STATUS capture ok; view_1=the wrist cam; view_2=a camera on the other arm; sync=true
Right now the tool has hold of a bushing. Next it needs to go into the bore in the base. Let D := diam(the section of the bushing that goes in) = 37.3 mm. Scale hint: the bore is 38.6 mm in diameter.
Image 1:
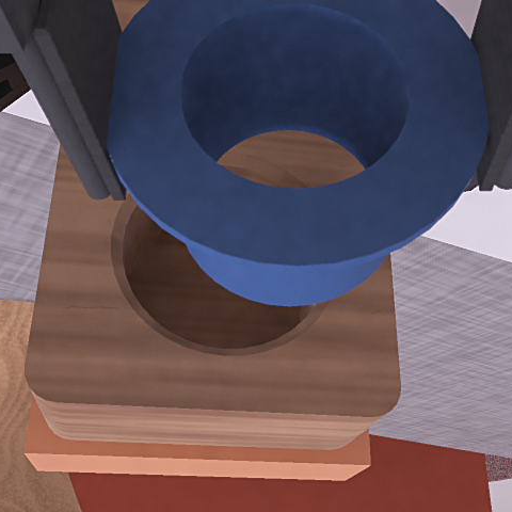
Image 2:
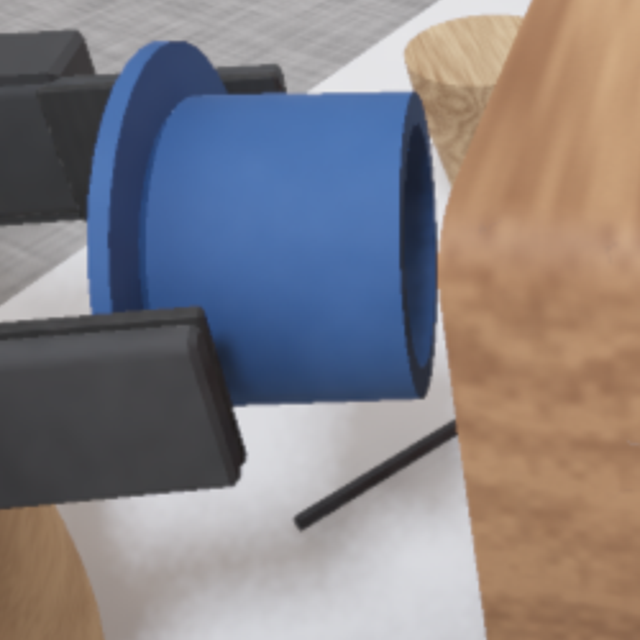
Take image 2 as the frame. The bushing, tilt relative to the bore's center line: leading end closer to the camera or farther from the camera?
farther
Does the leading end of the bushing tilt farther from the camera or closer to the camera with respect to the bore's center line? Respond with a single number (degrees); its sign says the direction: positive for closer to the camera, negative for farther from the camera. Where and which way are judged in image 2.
-9
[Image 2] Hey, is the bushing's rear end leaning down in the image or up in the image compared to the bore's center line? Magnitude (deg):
down, 5 degrees
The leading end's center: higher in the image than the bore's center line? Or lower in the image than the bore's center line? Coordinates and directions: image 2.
higher
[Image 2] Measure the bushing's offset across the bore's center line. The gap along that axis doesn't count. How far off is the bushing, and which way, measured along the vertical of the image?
4.3 mm toward the top
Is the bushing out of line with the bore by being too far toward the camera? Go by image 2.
No
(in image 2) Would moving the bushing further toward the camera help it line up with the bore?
Yes
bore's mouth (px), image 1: (228, 246)
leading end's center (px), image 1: (288, 203)
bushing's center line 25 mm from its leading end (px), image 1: (293, 109)
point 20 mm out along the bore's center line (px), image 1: (243, 188)
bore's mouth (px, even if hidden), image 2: (532, 287)
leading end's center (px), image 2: (421, 244)
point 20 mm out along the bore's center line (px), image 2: (360, 278)
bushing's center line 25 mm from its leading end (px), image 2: (212, 250)
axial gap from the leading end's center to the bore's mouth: 15.2 mm
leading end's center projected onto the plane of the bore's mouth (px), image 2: (544, 251)
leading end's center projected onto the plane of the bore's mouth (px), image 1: (272, 245)
